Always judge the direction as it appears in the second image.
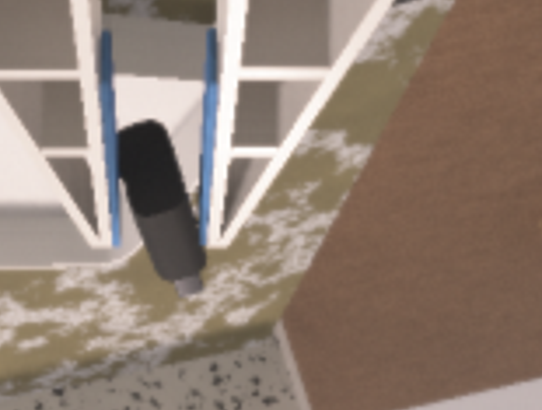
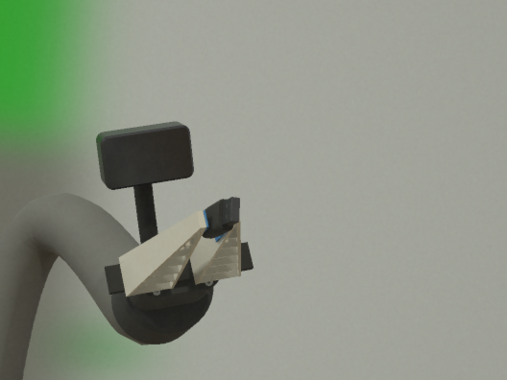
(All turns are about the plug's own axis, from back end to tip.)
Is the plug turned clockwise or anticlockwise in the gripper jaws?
Clockwise
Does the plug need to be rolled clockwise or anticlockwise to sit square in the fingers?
Anticlockwise
